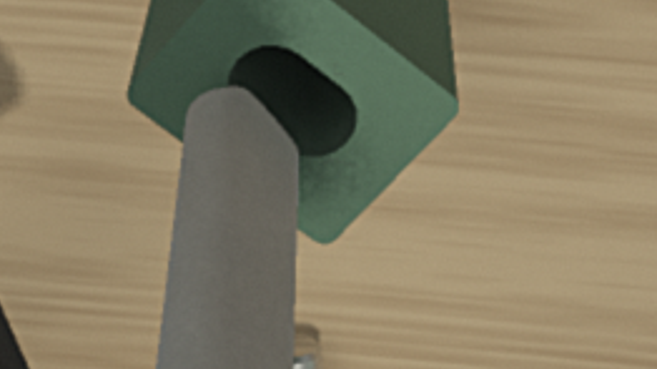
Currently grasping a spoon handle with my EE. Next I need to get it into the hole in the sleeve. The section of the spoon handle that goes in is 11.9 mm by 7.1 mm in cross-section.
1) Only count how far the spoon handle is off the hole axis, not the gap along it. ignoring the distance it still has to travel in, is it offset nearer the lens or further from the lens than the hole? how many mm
further from the lens, 2 mm

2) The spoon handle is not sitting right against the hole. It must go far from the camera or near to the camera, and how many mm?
Near to the camera, by 2 mm.

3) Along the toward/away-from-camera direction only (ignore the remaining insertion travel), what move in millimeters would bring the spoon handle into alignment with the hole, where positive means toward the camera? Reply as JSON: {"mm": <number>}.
{"mm": 2}

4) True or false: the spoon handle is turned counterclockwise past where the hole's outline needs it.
False

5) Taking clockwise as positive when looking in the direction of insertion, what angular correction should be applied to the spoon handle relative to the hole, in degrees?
-12°

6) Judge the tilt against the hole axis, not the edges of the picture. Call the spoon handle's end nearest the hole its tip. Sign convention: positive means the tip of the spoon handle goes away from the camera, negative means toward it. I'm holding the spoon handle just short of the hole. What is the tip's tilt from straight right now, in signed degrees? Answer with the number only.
-5

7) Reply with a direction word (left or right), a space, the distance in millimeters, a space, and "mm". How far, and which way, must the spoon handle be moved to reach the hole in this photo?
right 4 mm

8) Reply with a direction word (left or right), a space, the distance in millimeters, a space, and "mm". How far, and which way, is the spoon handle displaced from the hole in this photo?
left 4 mm

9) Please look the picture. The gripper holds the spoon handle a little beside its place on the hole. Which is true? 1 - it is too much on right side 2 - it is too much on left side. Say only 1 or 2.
2
